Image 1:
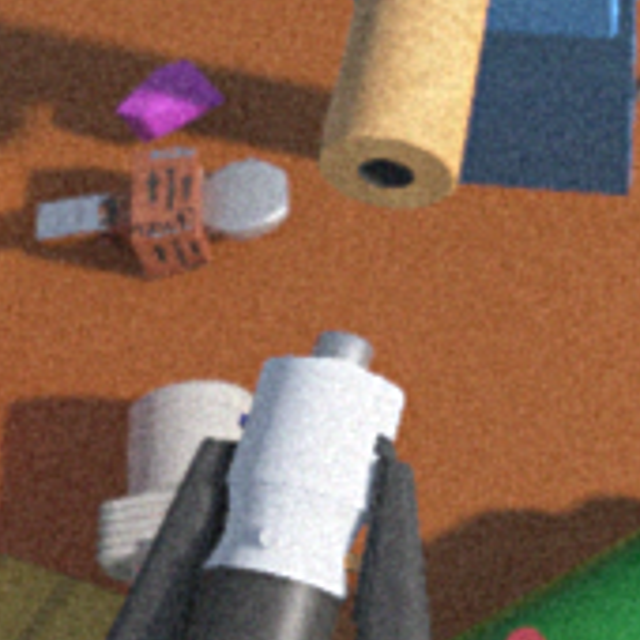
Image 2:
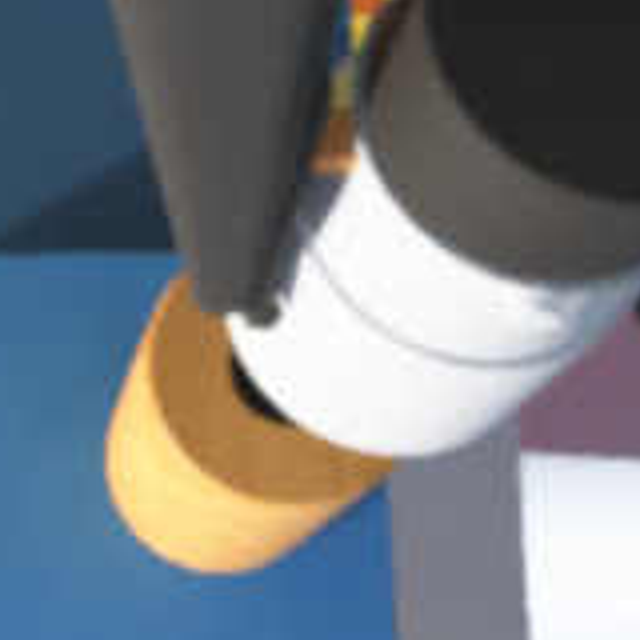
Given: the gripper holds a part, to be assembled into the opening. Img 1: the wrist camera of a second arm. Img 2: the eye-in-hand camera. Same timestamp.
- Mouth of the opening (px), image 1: (386, 173)
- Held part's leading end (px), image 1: (345, 341)
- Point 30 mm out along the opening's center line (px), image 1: (349, 351)
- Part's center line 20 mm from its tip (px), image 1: (304, 483)
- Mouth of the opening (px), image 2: (288, 367)
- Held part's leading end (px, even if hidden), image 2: (361, 326)
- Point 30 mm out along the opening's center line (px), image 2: (357, 273)
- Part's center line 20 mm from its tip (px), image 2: (460, 209)
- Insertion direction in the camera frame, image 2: [0.04, 0.20, 0.98]
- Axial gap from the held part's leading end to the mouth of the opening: 30.2 mm
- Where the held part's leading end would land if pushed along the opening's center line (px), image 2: (290, 411)
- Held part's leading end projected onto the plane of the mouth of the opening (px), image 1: (383, 162)
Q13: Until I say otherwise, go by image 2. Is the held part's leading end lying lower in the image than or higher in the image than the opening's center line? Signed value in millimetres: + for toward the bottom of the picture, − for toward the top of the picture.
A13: 3.5
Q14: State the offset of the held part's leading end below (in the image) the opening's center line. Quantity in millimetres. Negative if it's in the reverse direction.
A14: 3.5
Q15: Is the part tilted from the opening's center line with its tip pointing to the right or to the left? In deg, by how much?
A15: Left, 6 degrees
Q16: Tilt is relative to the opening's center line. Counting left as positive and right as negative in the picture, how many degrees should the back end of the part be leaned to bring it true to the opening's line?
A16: 6°
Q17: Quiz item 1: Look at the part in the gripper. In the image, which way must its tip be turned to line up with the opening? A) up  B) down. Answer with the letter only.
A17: A
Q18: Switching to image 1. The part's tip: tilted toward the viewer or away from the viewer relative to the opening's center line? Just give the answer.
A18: Toward
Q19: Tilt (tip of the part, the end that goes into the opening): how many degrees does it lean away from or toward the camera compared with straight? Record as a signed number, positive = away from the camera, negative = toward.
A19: -7°
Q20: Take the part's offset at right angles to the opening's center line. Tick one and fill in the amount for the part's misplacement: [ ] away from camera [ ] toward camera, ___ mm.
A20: Toward camera, 3.4 mm
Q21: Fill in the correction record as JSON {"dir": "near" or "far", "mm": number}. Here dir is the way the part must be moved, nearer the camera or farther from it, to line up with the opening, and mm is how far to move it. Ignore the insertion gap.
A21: {"dir": "far", "mm": 3.4}
